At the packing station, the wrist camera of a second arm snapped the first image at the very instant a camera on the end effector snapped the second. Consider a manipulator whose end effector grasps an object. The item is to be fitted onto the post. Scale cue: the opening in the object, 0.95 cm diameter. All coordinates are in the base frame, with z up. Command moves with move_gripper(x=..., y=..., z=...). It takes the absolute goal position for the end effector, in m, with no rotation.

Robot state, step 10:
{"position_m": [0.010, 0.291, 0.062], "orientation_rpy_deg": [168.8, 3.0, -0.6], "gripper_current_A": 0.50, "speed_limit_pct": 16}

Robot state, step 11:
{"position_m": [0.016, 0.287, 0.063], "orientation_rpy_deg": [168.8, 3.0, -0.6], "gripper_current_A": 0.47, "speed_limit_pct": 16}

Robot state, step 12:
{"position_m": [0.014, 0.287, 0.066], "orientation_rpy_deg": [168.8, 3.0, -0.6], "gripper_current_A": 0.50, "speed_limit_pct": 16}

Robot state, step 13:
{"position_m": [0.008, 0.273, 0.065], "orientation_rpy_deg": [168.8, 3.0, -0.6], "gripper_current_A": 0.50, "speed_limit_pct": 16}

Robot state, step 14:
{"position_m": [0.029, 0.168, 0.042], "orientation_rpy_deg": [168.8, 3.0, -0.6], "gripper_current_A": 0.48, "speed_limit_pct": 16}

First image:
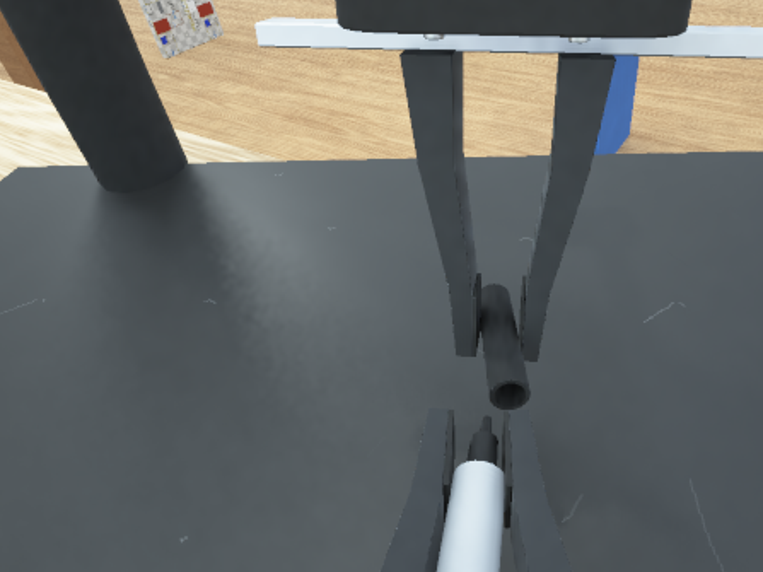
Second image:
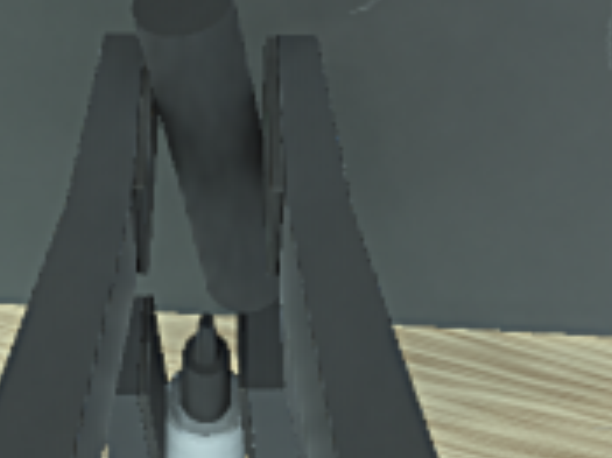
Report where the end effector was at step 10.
[0.010, 0.291, 0.062]
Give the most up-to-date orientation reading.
[168.8, 3.0, -0.6]
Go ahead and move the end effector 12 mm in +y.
move_gripper(x=0.029, y=0.180, z=0.042)
